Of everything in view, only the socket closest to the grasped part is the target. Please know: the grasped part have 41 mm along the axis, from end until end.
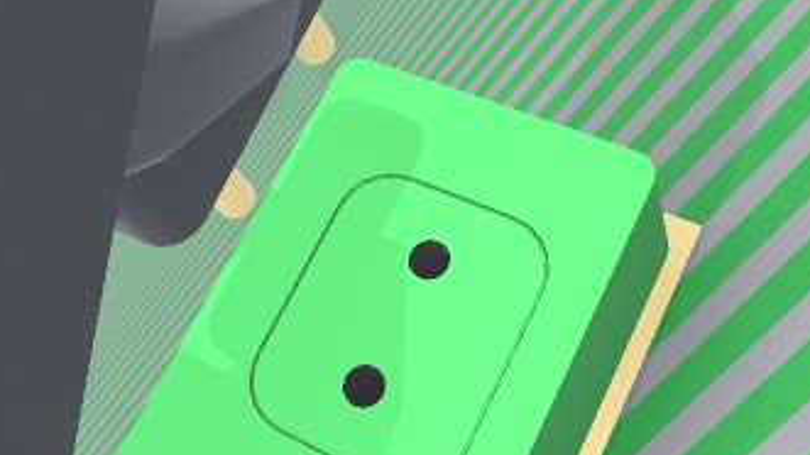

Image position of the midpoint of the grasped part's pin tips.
[278, 123]
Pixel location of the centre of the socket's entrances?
[397, 321]
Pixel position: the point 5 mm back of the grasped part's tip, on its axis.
[263, 105]
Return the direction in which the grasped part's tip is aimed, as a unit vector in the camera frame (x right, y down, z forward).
[0.32, 0.45, 0.83]
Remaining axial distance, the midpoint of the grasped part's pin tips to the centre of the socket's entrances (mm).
45.9 mm
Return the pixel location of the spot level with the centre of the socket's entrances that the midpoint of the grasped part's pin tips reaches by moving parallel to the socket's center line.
[379, 282]
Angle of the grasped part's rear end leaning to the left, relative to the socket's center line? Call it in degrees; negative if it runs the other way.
0
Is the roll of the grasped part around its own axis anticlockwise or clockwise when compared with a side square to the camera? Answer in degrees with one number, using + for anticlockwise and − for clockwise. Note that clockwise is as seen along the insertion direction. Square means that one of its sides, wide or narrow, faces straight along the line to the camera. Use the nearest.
+27
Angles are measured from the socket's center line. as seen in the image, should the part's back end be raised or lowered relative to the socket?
it should be raised.
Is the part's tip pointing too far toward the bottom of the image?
No
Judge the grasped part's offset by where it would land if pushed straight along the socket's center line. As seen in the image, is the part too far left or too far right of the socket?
Too far left
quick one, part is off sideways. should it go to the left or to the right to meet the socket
to the right
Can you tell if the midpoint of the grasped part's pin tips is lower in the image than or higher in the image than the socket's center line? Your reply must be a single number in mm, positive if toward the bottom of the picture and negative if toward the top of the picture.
-5.7
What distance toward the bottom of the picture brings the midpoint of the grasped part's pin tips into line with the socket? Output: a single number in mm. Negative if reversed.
+5.7
